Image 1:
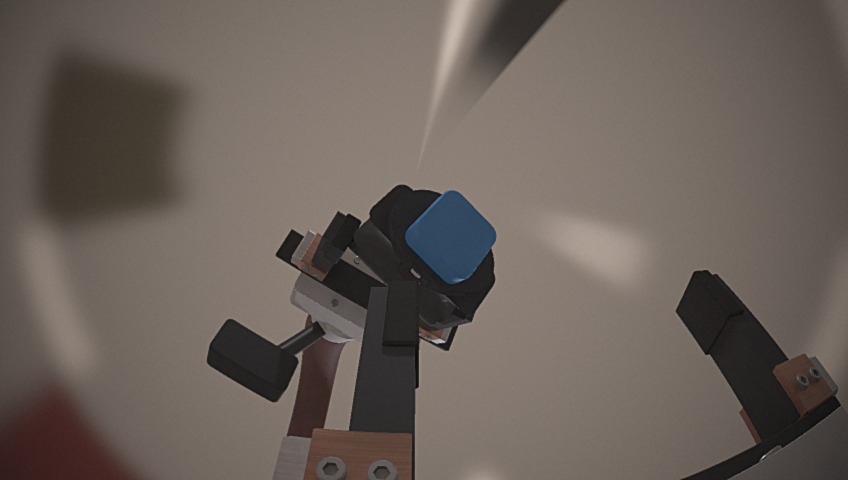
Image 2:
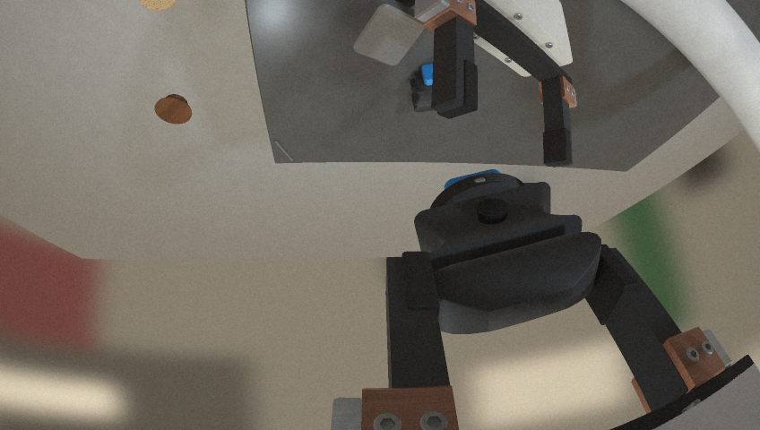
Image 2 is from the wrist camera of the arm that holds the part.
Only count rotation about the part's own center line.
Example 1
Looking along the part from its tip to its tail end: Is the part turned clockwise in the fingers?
yes
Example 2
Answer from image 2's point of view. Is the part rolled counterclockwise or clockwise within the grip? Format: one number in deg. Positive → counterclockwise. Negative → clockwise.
15
